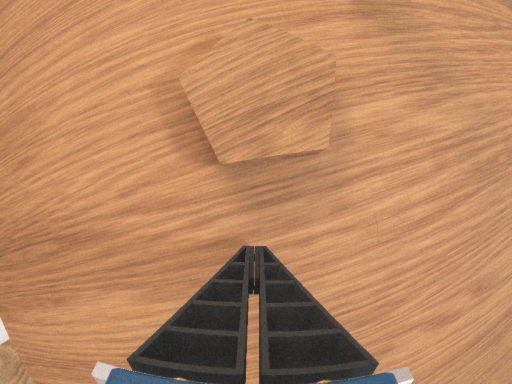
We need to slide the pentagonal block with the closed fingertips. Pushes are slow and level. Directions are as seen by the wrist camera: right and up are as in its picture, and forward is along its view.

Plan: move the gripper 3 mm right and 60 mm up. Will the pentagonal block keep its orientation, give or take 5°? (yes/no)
yes

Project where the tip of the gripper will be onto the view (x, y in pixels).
(260, 138)

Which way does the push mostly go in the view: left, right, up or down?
up
